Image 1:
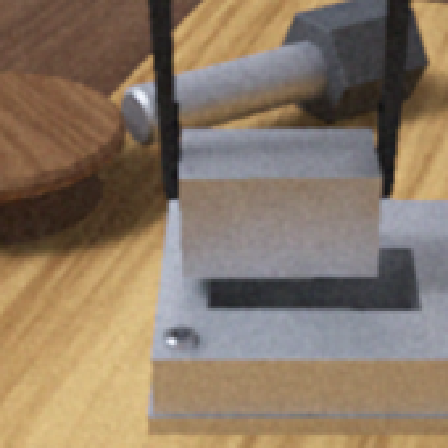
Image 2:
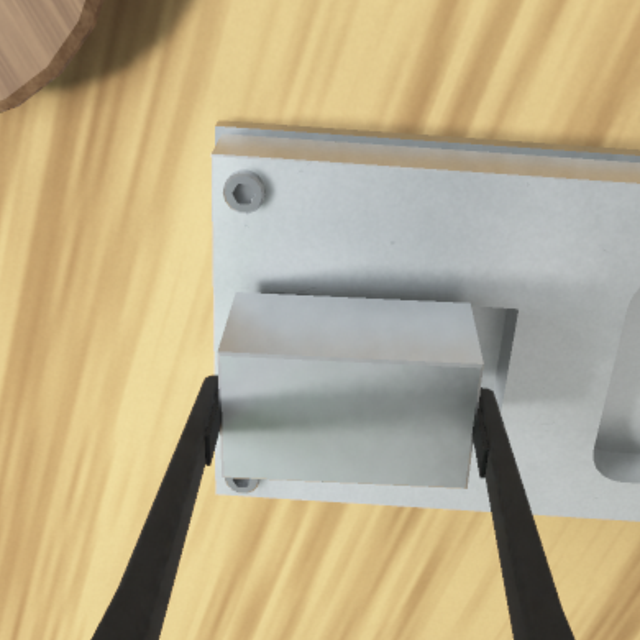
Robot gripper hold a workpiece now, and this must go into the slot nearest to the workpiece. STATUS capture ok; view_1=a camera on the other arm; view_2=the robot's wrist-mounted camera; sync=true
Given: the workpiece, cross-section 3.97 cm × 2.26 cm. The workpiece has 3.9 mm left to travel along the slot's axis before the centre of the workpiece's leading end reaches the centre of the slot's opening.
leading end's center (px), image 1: (278, 252)
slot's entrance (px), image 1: (312, 277)
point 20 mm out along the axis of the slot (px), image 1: (314, 191)
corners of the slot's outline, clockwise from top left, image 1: (210, 247), (411, 247), (421, 310), (206, 310)
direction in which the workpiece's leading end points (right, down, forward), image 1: [-0.02, 0.85, 0.53]
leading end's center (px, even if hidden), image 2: (350, 356)
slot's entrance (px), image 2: (388, 367)
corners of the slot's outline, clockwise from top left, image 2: (270, 292), (518, 309), (496, 437), (267, 422)
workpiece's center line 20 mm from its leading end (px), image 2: (347, 414)
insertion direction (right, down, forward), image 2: [0.02, -0.52, 0.85]
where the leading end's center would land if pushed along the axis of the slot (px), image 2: (350, 346)
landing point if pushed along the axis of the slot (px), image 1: (278, 268)
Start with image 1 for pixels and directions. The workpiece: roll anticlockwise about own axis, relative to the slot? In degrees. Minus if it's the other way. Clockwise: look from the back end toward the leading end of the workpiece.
1
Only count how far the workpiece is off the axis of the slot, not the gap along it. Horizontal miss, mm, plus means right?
-7.1 mm
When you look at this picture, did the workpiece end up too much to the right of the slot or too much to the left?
left
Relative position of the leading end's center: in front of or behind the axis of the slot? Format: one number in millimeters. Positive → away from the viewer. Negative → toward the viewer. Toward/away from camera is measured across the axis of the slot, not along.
3.6
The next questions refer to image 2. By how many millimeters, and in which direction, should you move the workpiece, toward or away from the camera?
4.3 mm away from the camera
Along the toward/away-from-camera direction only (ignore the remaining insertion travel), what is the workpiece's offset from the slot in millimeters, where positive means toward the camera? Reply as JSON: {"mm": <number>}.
{"mm": 4.3}
